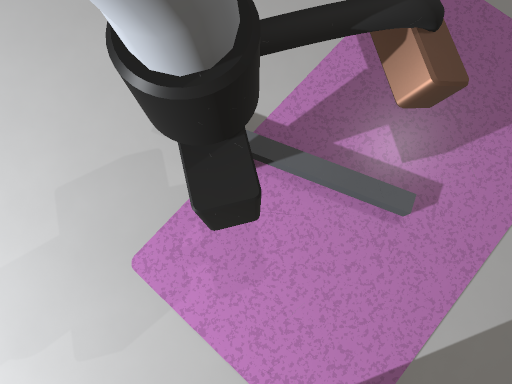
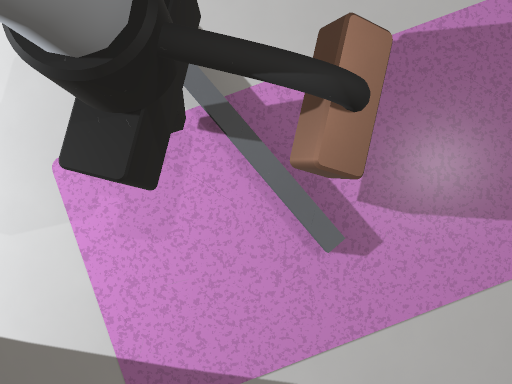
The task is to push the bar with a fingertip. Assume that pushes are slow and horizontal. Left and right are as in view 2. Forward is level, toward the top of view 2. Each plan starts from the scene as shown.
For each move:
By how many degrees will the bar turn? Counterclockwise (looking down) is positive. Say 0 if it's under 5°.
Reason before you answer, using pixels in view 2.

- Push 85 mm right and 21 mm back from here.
Center of mass: (242, 136)
Path: (176, 122) to (280, 147)
Looking along the push, its line passes 2 mm right of the center of mass.
That leaves almost no lever to turn it.
Answer: 0

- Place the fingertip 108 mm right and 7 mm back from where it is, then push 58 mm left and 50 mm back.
Center of mass: (242, 136)
Path: (308, 131) to (237, 191)
Looking along the push, its line passes 32 mm left of the center of mass.
Pushing on the left turns it clockwise.
Answer: -24

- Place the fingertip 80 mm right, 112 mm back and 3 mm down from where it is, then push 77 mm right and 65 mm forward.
Center of mass: (242, 136)
Path: (274, 259) to (368, 179)
Looking along the push, its line passes 94 mm right of the center of mass.
Pushing on the right turns it counterclockwise.
Answer: 27

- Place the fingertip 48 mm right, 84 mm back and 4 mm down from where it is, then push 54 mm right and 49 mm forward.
Center of mass: (242, 136)
Path: (234, 225) to (301, 165)
Looking along the push, its line passes 50 mm right of the center of mass.
Pushing on the right turns it counterclockwise.
Answer: 18

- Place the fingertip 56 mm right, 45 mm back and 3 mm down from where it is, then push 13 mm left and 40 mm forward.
Center of mass: (242, 136)
Path: (245, 177) to (228, 128)
Looking along the push, its line passes 9 mm left of the center of mass.
The fingertip meets that side 68° from head-on, so it slides along it, and the force ends up near the center of mass.
Answer: 0
